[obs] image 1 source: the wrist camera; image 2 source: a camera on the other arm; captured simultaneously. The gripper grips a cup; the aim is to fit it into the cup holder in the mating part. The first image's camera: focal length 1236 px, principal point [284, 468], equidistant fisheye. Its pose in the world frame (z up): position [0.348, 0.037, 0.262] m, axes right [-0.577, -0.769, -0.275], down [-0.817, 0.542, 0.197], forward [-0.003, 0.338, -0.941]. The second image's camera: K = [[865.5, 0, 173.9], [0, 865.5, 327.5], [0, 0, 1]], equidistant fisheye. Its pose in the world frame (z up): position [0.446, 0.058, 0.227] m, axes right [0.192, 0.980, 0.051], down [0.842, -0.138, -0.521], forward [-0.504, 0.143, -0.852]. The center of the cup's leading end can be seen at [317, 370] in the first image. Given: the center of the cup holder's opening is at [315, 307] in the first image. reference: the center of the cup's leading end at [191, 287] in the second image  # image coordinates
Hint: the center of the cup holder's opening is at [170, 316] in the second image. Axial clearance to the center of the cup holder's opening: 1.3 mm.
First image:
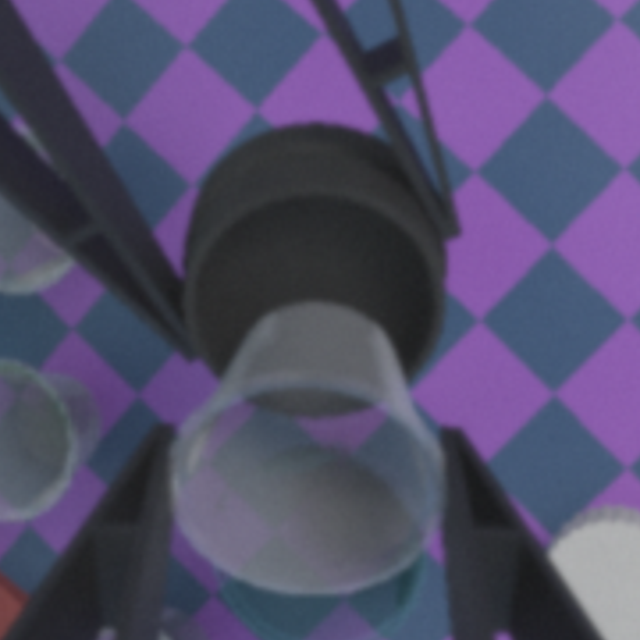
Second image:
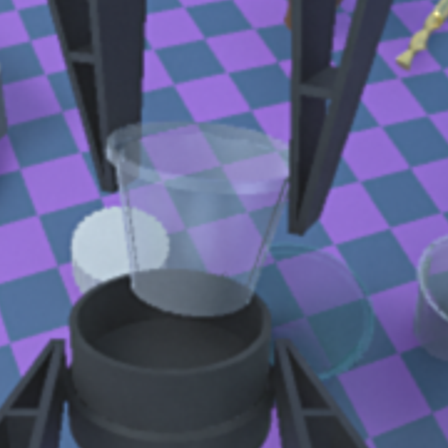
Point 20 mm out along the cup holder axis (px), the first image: [314, 378]
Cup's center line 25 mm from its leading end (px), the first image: [307, 480]
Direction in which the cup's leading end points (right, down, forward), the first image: [0.07, -0.63, 0.77]
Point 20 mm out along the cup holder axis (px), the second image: [170, 217]
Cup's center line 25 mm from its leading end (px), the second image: [205, 163]
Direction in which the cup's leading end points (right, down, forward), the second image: [-0.09, 0.87, 0.48]
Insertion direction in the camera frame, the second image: [0.00, 0.85, 0.53]
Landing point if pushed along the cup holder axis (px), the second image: [191, 293]
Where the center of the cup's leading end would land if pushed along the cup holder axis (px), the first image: [317, 365]

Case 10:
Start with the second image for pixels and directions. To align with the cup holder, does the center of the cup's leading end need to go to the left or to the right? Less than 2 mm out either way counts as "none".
Left

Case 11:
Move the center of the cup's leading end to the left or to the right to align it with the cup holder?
Left

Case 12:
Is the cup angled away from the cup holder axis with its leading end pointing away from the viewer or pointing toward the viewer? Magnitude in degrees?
Toward, 3°

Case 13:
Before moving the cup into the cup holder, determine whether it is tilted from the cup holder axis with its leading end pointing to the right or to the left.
Left

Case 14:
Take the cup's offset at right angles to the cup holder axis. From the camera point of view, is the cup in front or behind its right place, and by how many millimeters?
Behind, 9 mm

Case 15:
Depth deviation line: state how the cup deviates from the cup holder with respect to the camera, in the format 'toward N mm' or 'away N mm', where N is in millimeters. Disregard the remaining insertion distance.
away 9 mm

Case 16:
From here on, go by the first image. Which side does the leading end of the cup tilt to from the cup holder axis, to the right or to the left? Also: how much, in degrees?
Right, 3°

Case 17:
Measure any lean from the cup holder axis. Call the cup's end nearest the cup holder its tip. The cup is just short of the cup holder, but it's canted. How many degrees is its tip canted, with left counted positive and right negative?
-3°
